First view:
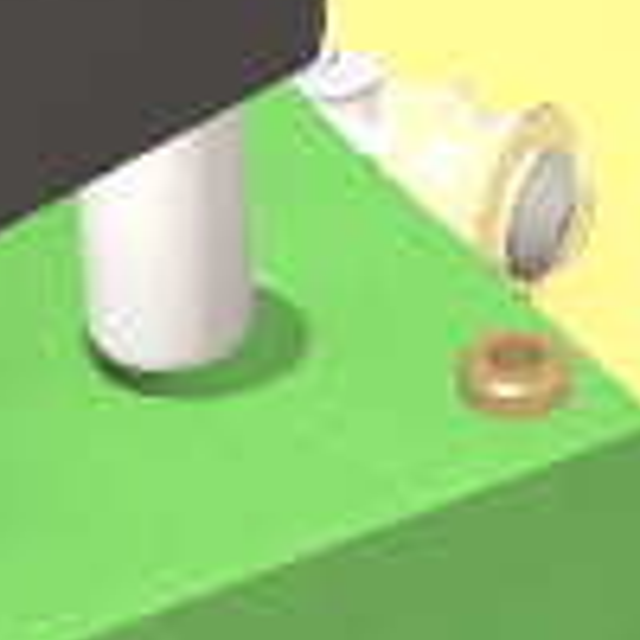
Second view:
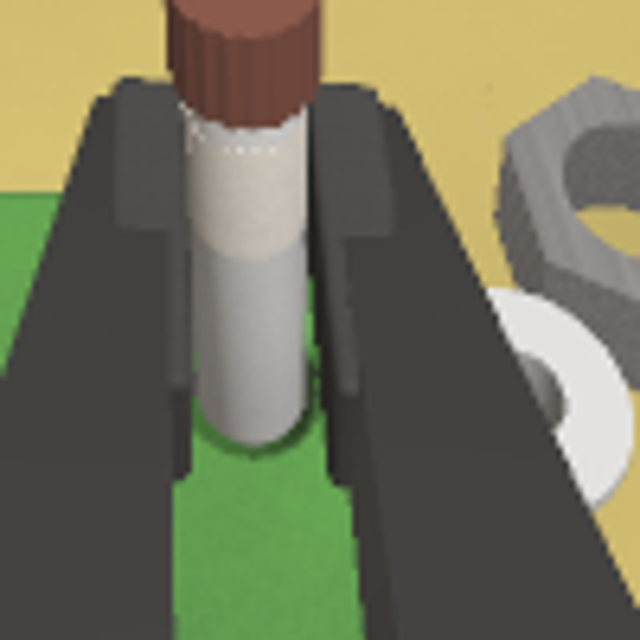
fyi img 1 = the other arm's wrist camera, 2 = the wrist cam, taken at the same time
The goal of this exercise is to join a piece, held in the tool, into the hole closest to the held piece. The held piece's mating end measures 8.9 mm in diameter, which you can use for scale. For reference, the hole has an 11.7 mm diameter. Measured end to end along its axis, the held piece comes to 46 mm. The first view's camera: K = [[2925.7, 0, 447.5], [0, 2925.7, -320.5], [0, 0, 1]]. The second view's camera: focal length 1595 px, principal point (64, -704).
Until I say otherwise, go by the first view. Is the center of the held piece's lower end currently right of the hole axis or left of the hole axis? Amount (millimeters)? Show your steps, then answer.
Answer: Leading end at (172, 329), hole at (200, 329)
Gap along the axis ≈ 0.6 mm
Pushed straight in, it lands at (172, 339)
Its miss has a component of 28.4 px left
Scale that way ≈ 18.67 px/mm
Offset = 28.4 / 18.67 = 1.5 mm
So: left, 1.5 mm
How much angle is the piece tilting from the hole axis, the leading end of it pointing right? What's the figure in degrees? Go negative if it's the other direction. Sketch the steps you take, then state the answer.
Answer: Leading end at (172, 329)
10 mm back along its center line: (159, 164)
If it were straight, that would be at (163, 167)
The difference has a component of 3.9 px left
At about 19.18 px/mm, that's 3.9 / 19.18 = 0.2 mm
Its rear end leans asin(0.2 / 10) = 1° that way, so its leading end points right
So: 1
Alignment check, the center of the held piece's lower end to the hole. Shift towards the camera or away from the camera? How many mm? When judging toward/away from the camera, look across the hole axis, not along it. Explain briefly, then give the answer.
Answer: The first view: leading end at (172, 329), hole at (200, 329)
The second view: leading end at (250, 393), hole at (247, 376)
Let g be the gap along the axis, d the offset away from the first view's camera, and s the offset to the right in the first view
s ≈ -1.5 mm
In the first view it looks 0.1 mm out along the axis: 0.83 g + 0.55 d = 0.1
In the second view it looks 0.3 mm across the axis (right is positive): -0.96 d + 0.28 s = 0.3
Solving: g = 0.6 mm, d = -0.8 mm
So: away, 0.8 mm
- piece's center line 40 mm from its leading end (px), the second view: (243, 35)
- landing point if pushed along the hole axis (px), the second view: (249, 397)
